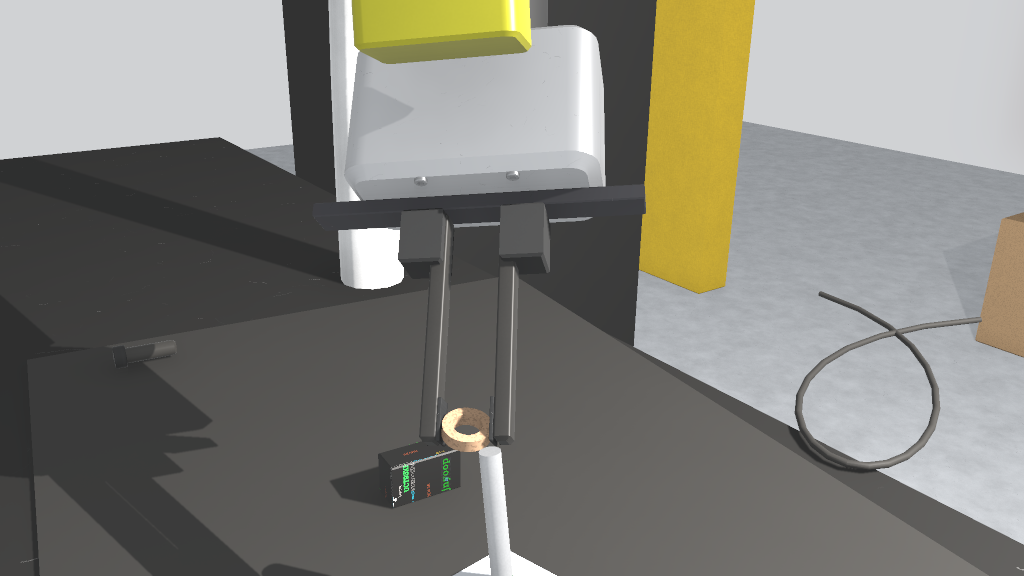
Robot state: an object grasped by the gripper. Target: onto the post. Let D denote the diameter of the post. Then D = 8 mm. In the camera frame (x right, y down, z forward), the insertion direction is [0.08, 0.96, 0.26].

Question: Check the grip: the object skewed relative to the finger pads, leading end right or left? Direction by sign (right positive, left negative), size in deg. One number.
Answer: -12
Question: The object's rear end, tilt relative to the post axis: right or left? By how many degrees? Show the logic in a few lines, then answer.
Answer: Leading end at (466, 435)
10 mm back along its center line: (468, 413)
If it were straight, that would be at (463, 408)
The difference has a component of 4.0 px right
At about 2.94 px/mm, that's 4.0 / 2.94 = 1.4 mm
Its rear end leans asin(1.4 / 10) = 8° that way, so its leading end points left
So: Right, 8 degrees
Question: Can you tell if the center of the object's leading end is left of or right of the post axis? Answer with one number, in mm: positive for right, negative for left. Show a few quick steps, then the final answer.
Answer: Leading end at (466, 435), post at (489, 451)
Gap along the axis ≈ 9.9 mm
Pushed straight on, it lands at (469, 461)
Its miss has a component of 21.3 px left
Scale that way ≈ 2.85 px/mm
Offset = 21.3 / 2.85 = 7.5 mm
So: -7.5
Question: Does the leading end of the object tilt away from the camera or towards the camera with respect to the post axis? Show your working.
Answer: Leading end at (466, 435)
10 mm back along its center line: (468, 413)
If it were straight, that would be at (463, 408)
The difference has a component of 3.7 px towards the camera
At about 1.14 px/mm, that's 3.7 / 1.14 = 3.2 mm
Its rear end leans asin(3.2 / 10) = 19° that way, so its leading end points away from the camera
So: Away
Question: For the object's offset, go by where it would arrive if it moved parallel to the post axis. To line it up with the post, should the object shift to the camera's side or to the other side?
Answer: the other side
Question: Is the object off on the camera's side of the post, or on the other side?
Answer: the camera's side
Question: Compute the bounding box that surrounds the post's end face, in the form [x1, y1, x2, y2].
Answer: [478, 446, 500, 456]
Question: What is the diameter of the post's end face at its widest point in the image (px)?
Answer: 22 px
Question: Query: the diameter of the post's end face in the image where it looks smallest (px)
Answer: 10 px
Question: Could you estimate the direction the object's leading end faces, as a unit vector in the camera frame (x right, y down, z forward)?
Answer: [-0.08, 0.84, 0.54]
